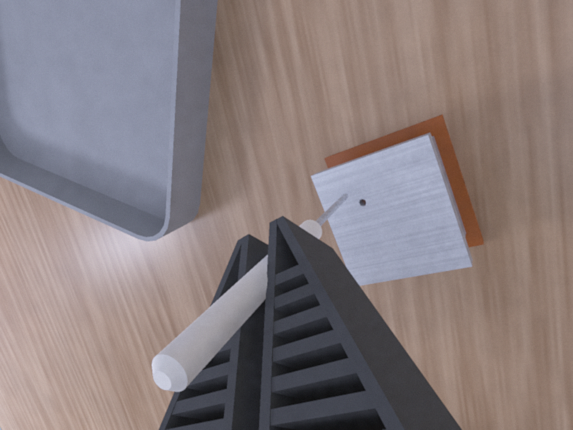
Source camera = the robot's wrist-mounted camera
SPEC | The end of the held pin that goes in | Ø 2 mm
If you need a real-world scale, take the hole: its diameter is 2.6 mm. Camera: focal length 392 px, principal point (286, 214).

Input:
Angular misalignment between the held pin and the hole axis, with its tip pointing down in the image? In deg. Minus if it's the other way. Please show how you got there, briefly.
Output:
Tip at (347, 194)
50 mm back along its center line: (292, 249)
If it were straight, that would be at (285, 251)
The difference has a component of 3.5 px up in the image
At about 3.8 px/mm, that's 3.5 / 3.8 = 0.9 mm
Its tail end leans asin(0.9 / 50) = 1° that way, so its tip points down in the image
Answer: 1
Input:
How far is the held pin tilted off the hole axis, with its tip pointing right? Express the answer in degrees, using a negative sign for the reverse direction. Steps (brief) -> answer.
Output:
Tip at (347, 194)
50 mm back along its center line: (292, 249)
If it were straight, that would be at (285, 251)
The difference has a component of 7.1 px right
At about 3.9 px/mm, that's 7.1 / 3.9 = 1.8 mm
Its tail end leans asin(1.8 / 50) = 2° that way, so its tip points left
Answer: -2
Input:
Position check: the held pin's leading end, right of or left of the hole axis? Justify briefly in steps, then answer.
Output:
Tip at (347, 194), hole at (362, 202)
Gap along the axis ≈ 8.7 mm
Pushed straight in, it lands at (354, 187)
Its miss has a component of 8.9 px left
Scale that way ≈ 2.69 px/mm
Offset = 8.9 / 2.69 = 3.3 mm
Answer: Left
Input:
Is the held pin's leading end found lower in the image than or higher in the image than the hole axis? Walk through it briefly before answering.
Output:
Tip at (347, 194), hole at (362, 202)
Gap along the axis ≈ 8.7 mm
Pushed straight in, it lands at (354, 187)
Its miss has a component of 14.2 px up in the image
Scale that way ≈ 2.61 px/mm
Offset = 14.2 / 2.61 = 5.4 mm
Answer: Higher
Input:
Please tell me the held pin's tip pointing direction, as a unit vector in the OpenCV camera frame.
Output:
[0.40, -0.31, 0.87]
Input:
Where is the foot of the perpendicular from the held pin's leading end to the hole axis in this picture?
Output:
(355, 210)
